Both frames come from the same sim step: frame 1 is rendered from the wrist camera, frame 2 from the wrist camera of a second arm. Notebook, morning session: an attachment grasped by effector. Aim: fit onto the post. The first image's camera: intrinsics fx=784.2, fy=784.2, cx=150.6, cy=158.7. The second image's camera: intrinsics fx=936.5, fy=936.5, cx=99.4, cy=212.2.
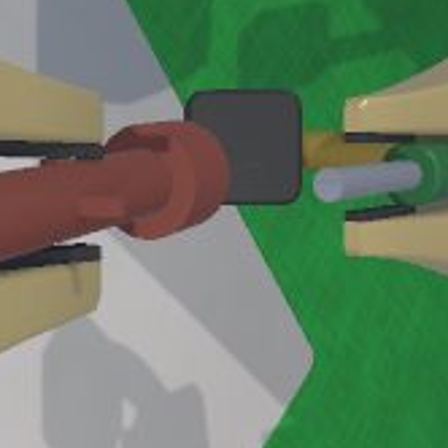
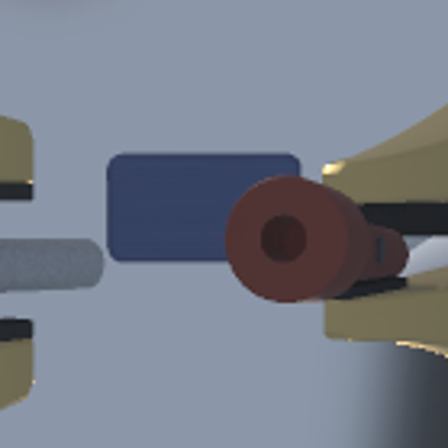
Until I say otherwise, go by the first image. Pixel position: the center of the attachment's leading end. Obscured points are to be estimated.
[180, 173]
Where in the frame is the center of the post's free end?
[327, 185]
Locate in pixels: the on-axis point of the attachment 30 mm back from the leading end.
[62, 201]
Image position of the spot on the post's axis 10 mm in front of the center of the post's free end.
[295, 189]
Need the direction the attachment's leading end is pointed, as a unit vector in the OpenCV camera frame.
[0.51, -0.10, 0.86]
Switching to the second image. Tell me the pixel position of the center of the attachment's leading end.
[283, 238]
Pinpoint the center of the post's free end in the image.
[85, 263]
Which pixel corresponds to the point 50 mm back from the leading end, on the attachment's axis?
[378, 254]
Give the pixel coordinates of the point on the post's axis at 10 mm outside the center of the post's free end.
[142, 262]
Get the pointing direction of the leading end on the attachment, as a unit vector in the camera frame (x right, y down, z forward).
[-0.50, -0.08, -0.86]
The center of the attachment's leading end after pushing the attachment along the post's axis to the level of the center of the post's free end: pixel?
[153, 237]
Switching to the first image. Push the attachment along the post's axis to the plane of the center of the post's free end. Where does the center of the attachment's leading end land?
[277, 164]
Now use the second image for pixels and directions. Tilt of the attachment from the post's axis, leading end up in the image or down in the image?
Up
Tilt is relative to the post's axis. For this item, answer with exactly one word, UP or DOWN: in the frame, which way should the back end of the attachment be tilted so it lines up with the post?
UP
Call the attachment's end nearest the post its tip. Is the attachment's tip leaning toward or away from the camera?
It's leaning toward the camera.
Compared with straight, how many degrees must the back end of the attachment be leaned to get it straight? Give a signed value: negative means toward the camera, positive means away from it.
-12.5°
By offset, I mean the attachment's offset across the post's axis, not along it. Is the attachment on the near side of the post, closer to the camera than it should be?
Yes
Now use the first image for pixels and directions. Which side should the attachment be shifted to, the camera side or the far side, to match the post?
The camera side, 9.5 mm.
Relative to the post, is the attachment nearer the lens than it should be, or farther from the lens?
Farther
